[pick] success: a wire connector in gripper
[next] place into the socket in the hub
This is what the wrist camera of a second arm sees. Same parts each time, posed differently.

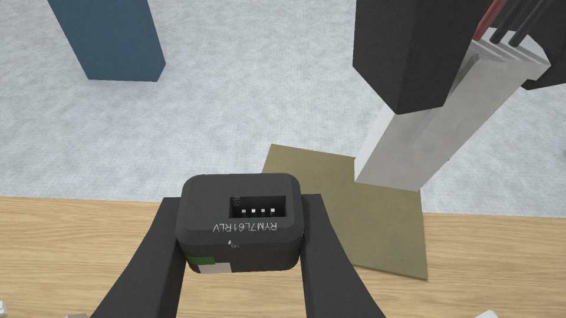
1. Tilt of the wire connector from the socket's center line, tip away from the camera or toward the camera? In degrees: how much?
away, 7.0°
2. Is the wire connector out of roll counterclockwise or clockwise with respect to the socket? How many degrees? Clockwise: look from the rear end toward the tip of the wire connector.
clockwise, 9.1°
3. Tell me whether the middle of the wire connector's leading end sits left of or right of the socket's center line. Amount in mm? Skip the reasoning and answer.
right, 22.3 mm
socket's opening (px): [258, 206]
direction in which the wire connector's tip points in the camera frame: [-0.10, 0.55, 0.83]

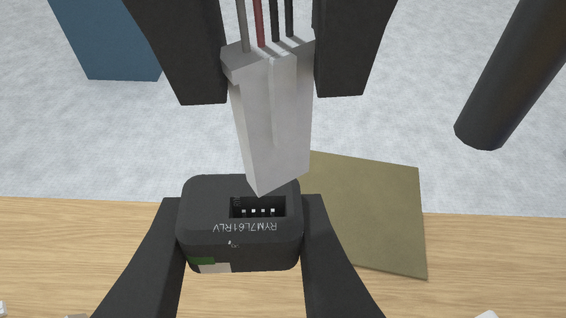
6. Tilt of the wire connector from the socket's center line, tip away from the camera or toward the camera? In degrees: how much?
away, 3.2°
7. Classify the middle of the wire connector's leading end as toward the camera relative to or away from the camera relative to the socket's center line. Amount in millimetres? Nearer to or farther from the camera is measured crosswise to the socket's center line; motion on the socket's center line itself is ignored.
away, 1.6 mm
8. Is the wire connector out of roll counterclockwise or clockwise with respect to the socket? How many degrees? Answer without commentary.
counterclockwise, 28.5°
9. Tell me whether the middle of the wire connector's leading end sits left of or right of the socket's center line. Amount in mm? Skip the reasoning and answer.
right, 4.0 mm
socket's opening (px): [258, 206]
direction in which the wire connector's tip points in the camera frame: [0.03, 0.62, 0.79]

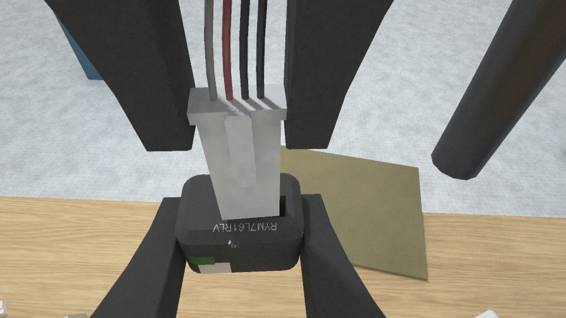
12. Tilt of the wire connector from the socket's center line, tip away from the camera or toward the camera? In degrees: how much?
away, 2.5°
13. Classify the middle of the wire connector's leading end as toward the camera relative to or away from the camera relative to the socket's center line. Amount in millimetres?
toward, 1.3 mm
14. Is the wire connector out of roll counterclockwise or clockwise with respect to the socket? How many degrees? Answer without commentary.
counterclockwise, 2.5°
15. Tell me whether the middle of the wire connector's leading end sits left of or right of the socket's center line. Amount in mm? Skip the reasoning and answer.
left, 1.5 mm
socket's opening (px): [258, 206]
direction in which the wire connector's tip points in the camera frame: [-0.02, 0.63, 0.78]

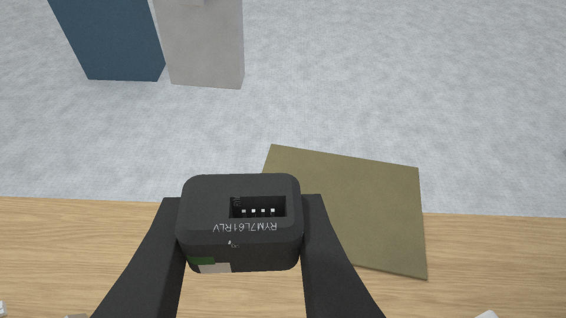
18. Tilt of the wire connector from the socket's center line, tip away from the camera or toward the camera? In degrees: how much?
toward, 3.1°
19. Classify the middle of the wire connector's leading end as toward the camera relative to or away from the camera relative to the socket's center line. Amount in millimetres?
away, 9.1 mm
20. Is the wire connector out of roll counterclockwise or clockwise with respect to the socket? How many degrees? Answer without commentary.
clockwise, 6.8°
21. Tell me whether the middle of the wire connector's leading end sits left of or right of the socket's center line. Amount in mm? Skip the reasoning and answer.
left, 6.3 mm
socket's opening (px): [258, 206]
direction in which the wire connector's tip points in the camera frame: [-0.05, 0.70, 0.71]

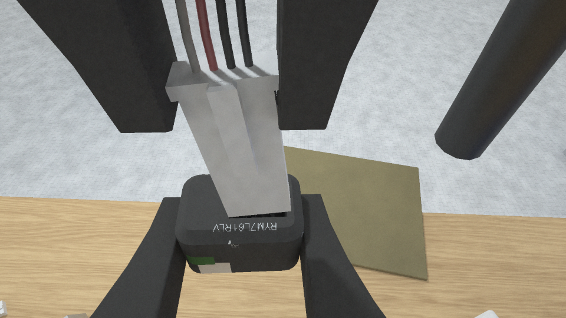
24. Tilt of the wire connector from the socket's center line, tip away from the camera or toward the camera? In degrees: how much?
away, 0.1°
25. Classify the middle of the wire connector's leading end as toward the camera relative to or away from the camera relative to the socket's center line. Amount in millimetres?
toward, 4.3 mm
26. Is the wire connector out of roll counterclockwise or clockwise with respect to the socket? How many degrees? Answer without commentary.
0.0°
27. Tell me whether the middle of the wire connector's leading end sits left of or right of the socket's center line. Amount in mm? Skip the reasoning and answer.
right, 0.4 mm
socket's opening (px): [258, 206]
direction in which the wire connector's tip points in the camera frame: [0.09, 0.65, 0.75]

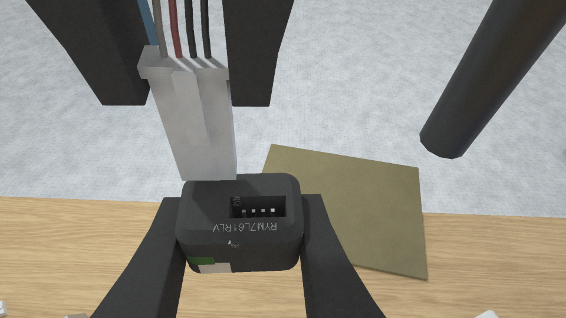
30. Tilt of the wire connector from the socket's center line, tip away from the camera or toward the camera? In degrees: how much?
away, 4.0°
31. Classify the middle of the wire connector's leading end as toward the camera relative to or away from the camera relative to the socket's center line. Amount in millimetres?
away, 8.4 mm
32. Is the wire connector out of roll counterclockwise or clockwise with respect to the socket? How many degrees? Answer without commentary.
0.0°
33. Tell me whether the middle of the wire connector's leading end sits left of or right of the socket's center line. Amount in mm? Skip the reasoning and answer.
left, 8.7 mm
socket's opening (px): [258, 206]
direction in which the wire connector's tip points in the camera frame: [-0.06, 0.61, 0.79]

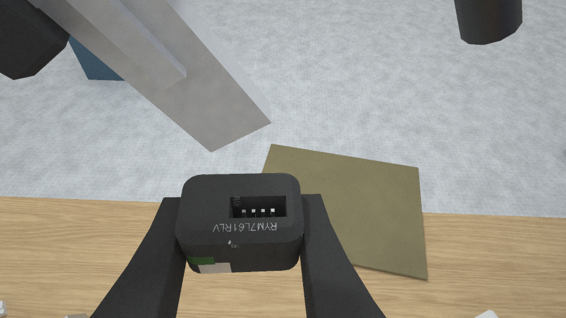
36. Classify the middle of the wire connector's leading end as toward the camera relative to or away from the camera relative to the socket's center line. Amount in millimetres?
toward, 0.1 mm
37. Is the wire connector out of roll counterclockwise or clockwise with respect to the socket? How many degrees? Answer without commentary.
counterclockwise, 1.1°
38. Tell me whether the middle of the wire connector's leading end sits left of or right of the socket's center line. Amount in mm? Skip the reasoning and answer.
left, 2.1 mm
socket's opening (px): [258, 206]
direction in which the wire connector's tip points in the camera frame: [0.51, 0.54, 0.67]

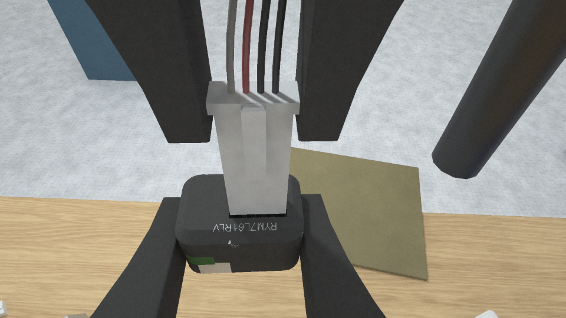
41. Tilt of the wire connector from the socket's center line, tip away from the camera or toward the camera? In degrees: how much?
0.0°
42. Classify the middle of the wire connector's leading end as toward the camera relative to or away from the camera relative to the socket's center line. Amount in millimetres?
0.0 mm
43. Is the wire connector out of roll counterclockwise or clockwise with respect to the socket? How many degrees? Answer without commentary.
0.0°
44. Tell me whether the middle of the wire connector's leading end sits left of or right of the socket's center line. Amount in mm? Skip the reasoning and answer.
0.0 mm
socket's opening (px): [258, 206]
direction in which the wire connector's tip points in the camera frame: [-0.03, 0.66, 0.75]
